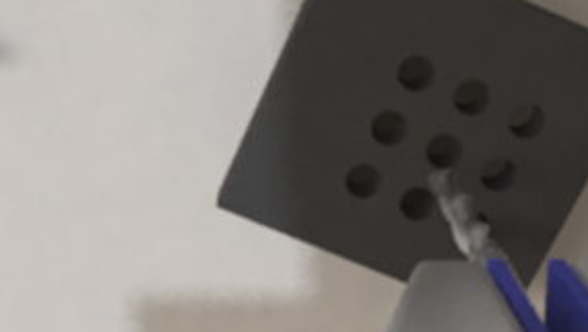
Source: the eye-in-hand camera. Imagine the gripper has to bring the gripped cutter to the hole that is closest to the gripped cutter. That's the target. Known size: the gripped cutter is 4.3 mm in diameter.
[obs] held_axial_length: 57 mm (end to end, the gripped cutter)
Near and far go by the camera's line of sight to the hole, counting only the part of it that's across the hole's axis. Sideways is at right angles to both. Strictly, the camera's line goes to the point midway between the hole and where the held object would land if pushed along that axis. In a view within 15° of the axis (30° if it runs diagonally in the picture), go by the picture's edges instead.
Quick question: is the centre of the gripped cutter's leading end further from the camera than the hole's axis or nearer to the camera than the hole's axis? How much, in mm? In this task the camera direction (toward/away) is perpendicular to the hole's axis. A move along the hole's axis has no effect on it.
Further, 1 mm

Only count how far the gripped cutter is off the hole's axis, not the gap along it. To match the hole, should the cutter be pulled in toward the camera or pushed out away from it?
Pulled in

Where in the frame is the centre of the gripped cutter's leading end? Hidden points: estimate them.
[443, 175]

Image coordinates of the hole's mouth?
[444, 151]

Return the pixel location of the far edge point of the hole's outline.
[452, 167]

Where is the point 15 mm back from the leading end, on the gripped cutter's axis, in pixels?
[461, 212]

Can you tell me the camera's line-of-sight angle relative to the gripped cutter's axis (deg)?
20 degrees

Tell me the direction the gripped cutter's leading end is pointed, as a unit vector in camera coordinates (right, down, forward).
[0.00, -0.29, 0.96]

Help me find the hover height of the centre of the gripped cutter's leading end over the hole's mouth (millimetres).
5 mm

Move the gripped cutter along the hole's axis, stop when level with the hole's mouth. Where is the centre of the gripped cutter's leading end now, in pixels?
[437, 164]

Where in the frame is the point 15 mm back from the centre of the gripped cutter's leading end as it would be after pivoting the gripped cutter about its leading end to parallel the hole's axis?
[462, 214]
